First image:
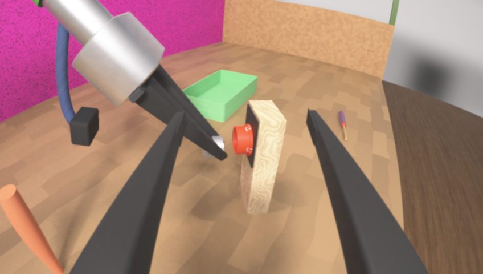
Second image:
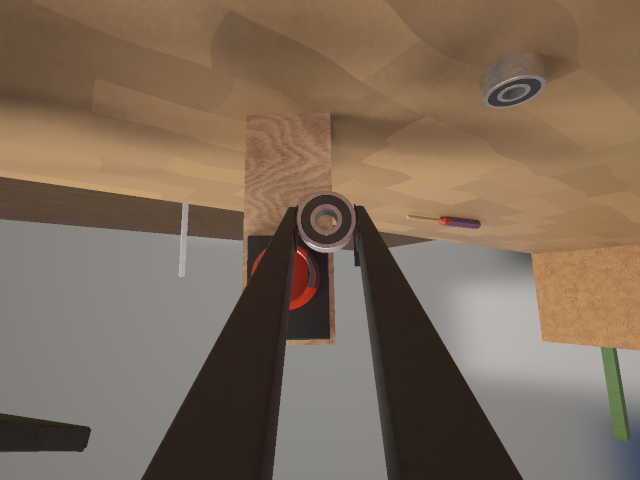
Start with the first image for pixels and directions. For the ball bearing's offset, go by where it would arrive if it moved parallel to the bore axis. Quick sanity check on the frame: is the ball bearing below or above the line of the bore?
Below

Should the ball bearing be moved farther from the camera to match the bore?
No

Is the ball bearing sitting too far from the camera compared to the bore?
Yes

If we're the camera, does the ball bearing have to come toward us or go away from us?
toward us
